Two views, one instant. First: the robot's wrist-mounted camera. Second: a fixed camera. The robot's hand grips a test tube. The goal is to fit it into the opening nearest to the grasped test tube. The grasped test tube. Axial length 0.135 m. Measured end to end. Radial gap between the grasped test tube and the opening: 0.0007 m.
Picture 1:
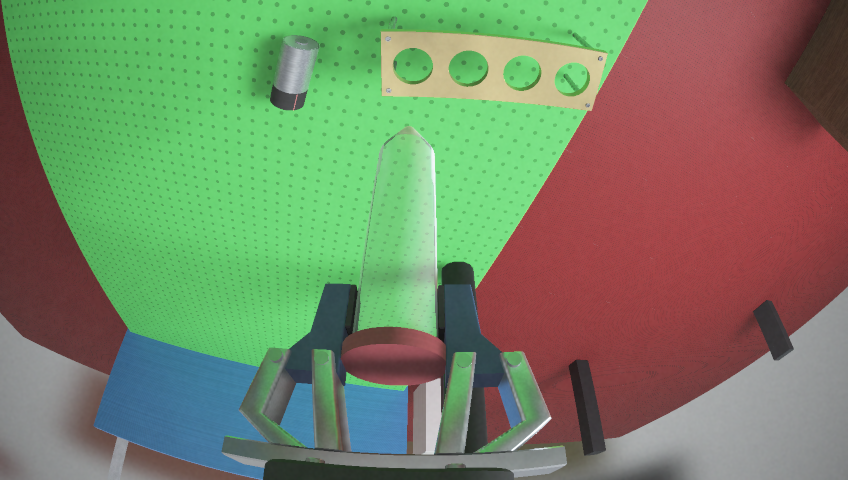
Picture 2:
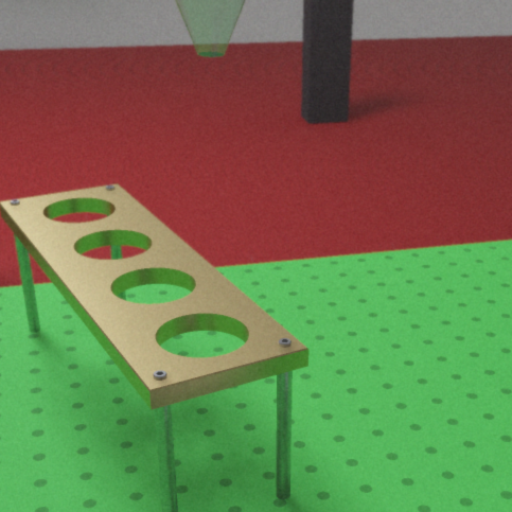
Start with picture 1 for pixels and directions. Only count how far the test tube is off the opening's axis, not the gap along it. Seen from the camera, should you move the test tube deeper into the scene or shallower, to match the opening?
Shallower
